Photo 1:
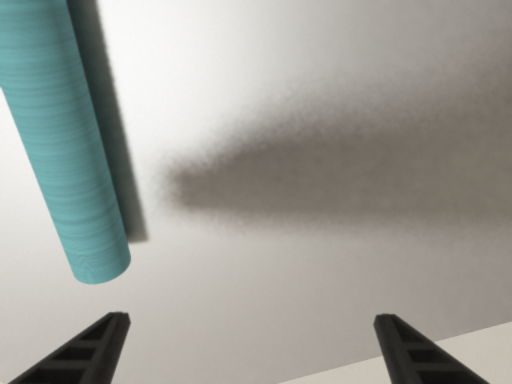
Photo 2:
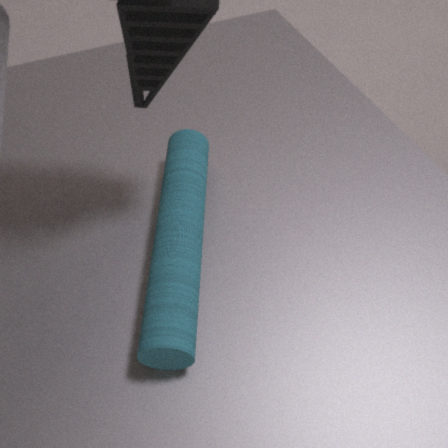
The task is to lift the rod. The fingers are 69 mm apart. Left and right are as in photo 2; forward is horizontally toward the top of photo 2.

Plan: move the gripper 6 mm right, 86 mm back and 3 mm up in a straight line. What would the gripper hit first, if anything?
Nothing
